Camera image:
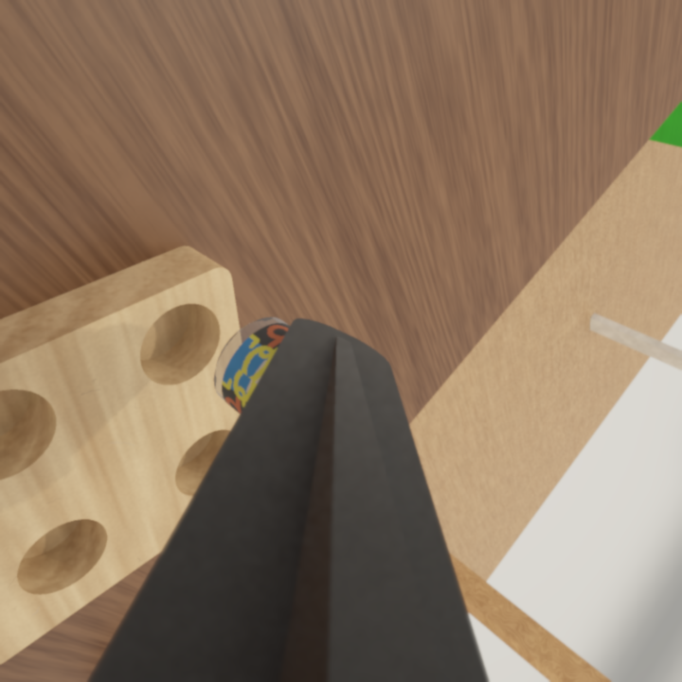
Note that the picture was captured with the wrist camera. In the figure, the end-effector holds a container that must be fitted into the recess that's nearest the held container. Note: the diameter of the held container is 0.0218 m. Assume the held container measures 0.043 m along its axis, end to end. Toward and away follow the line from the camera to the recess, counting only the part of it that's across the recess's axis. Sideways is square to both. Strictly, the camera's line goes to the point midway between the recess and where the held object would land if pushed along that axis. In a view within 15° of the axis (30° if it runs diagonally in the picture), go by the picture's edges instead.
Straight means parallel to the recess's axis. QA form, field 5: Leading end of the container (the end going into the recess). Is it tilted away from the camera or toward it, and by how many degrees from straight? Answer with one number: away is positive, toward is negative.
-7°

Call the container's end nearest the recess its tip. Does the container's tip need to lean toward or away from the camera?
It needs to lean away from the camera.

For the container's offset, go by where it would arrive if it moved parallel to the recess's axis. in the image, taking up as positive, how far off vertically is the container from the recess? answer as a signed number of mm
+7.4 mm

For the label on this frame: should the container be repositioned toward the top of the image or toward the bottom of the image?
Bottom

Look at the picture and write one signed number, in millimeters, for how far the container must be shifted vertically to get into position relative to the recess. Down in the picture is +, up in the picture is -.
+7.4 mm

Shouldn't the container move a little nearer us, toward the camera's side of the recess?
No

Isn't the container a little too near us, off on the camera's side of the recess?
Yes

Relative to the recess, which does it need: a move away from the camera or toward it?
away
